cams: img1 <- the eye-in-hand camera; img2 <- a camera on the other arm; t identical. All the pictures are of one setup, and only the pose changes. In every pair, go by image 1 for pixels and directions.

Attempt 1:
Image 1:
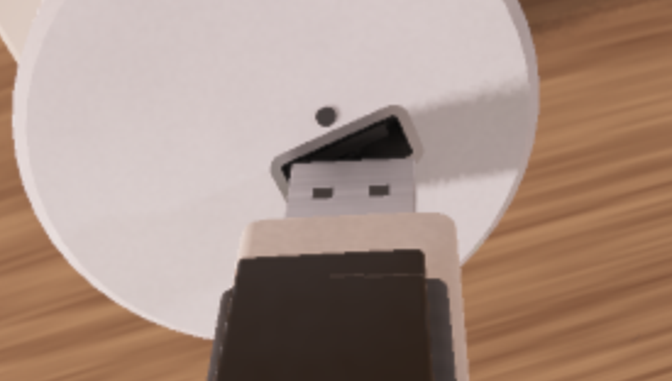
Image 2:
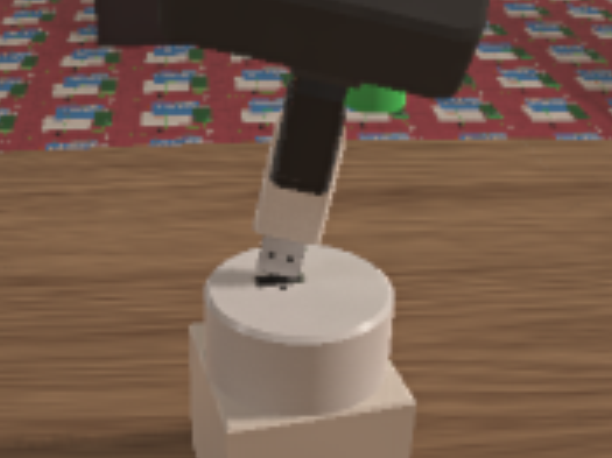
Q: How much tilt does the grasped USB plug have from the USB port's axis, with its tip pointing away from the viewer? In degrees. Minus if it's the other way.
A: -1.7

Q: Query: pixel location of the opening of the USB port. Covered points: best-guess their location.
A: [347, 159]

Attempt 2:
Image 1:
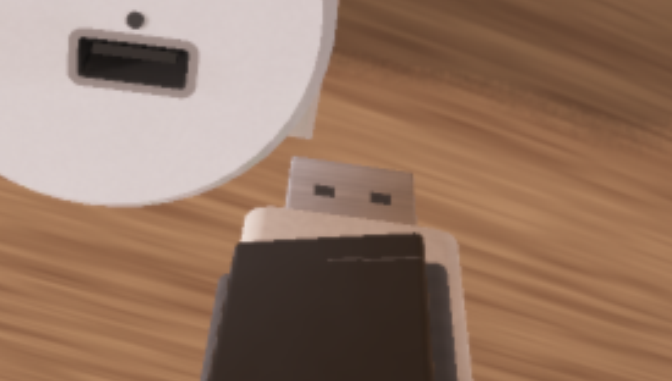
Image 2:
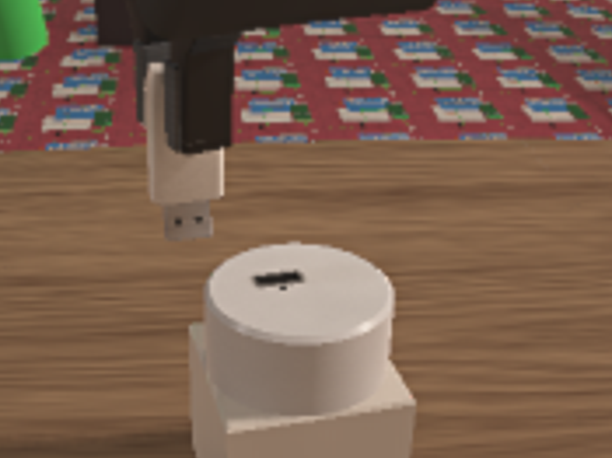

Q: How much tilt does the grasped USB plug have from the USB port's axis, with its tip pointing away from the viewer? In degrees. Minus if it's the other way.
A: 0.0

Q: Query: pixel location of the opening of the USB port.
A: [132, 63]

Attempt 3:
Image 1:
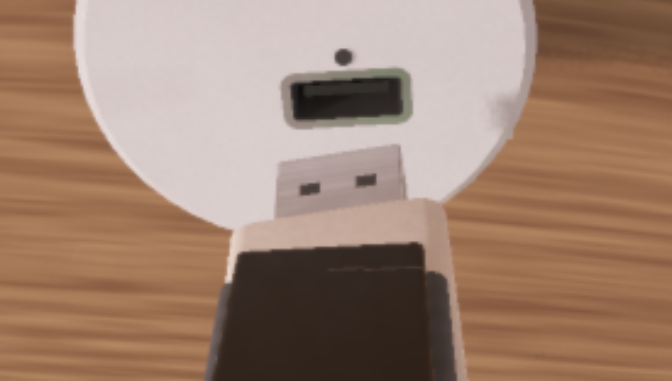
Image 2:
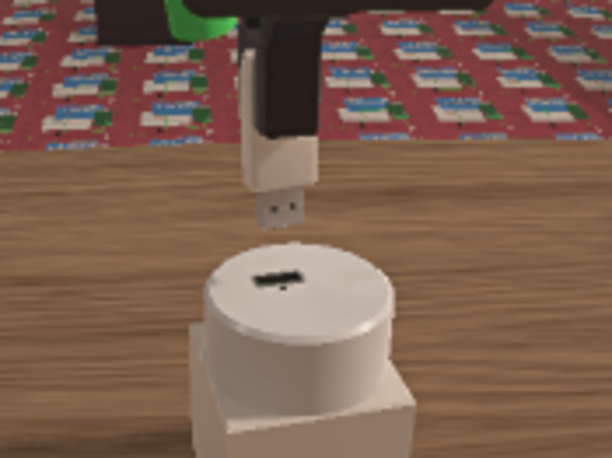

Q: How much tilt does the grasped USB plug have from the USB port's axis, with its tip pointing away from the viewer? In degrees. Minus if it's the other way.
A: -2.2

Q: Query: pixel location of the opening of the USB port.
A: [346, 98]

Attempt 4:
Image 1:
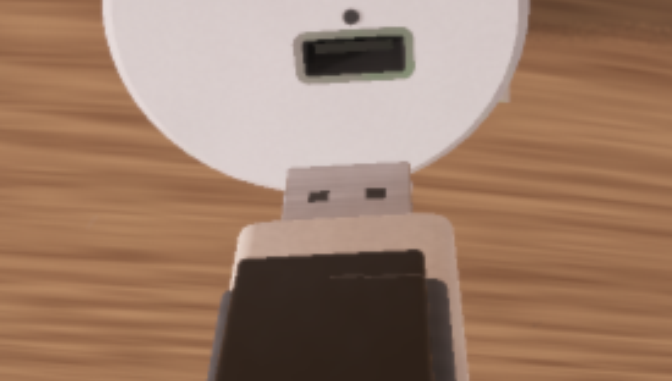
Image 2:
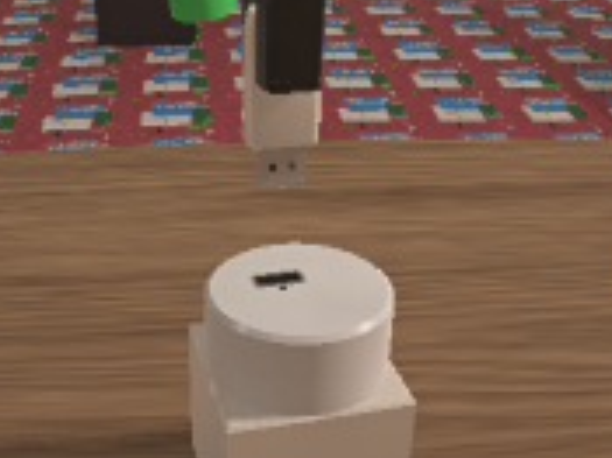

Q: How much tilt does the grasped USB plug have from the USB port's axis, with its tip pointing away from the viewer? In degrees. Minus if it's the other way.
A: 0.0

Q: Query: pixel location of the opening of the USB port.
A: [354, 55]

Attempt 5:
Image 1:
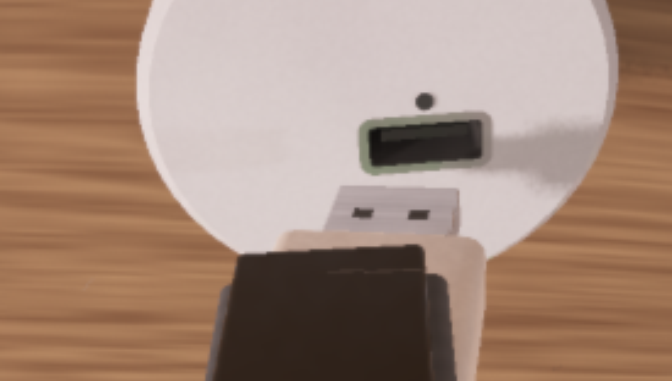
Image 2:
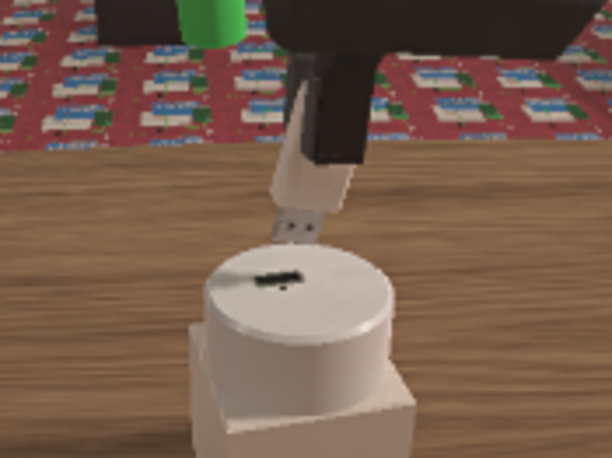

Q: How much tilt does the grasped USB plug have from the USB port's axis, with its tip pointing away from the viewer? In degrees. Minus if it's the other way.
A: 6.6

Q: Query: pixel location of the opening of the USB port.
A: [426, 143]

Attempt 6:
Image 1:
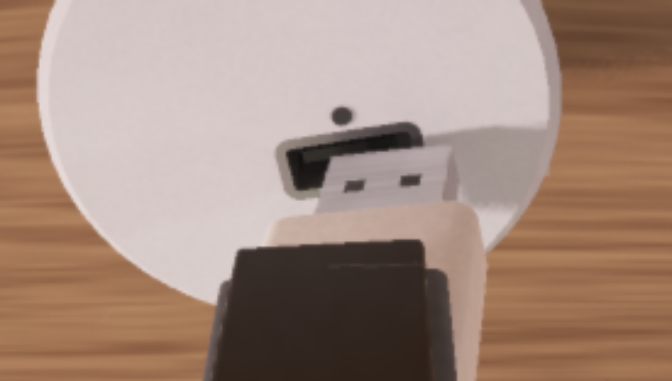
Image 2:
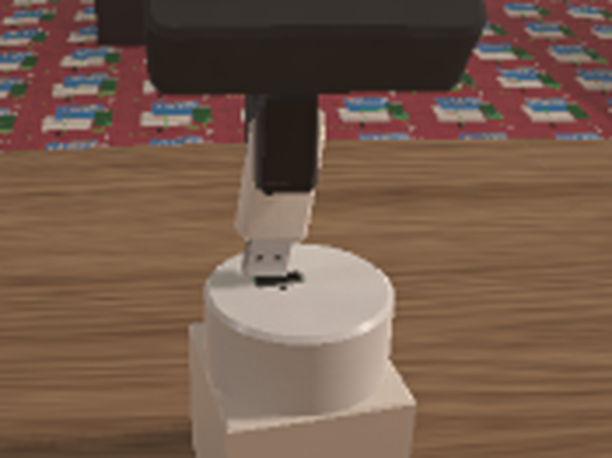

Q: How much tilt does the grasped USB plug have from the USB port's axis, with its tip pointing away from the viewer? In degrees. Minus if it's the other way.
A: -3.3

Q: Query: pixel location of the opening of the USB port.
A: [351, 161]
